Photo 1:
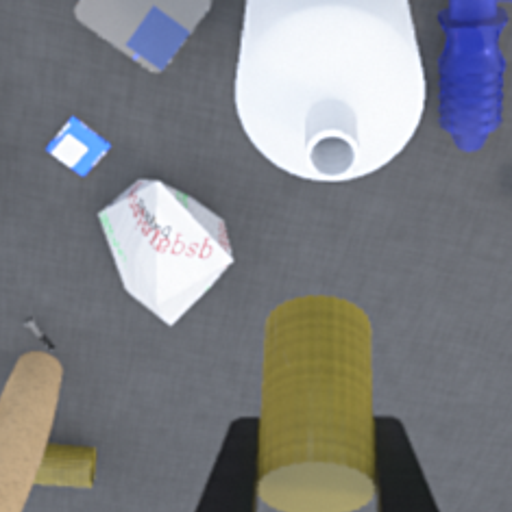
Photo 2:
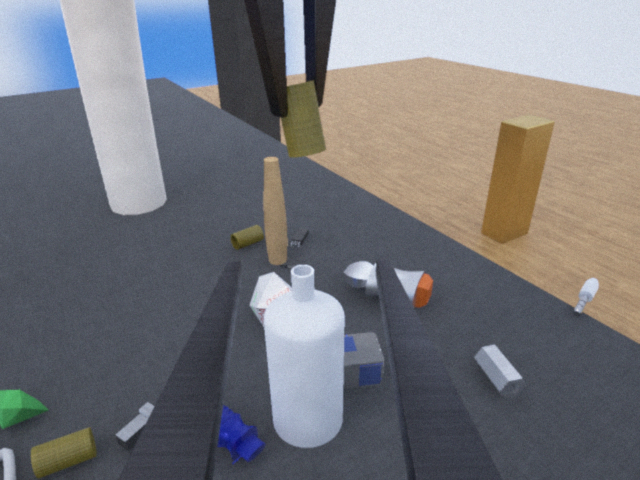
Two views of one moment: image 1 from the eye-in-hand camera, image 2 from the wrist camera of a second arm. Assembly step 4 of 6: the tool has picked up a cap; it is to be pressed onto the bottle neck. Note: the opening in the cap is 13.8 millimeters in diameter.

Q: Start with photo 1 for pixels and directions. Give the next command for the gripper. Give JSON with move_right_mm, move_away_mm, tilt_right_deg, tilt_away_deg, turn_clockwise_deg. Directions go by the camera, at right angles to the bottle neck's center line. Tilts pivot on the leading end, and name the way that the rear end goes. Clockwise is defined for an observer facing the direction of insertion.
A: {"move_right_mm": 3.6, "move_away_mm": 2.9, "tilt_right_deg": 1, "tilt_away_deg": -15, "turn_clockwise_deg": 0}
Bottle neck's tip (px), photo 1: [332, 156]
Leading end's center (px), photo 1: [317, 327]
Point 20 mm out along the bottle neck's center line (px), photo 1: [333, 201]
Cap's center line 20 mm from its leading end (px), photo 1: [316, 426]
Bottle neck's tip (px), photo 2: [302, 270]
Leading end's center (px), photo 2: [307, 152]
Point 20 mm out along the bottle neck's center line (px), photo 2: [301, 239]
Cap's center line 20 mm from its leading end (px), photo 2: [299, 110]
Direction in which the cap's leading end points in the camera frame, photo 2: [0.19, 0.93, 0.32]
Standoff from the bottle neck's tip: 67.2 mm
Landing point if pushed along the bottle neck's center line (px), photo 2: [310, 270]
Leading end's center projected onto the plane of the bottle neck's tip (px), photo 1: [316, 144]

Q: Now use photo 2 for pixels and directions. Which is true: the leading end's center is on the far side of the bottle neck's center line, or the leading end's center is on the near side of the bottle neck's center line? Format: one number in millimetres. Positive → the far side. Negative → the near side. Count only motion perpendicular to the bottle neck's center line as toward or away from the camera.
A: 0.5

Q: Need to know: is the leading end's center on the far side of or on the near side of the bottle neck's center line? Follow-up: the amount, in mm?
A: 0.5 mm to the far side

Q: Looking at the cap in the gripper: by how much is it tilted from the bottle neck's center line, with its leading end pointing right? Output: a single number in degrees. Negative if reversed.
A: 10

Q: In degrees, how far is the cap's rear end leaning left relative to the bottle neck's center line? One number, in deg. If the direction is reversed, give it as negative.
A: 10
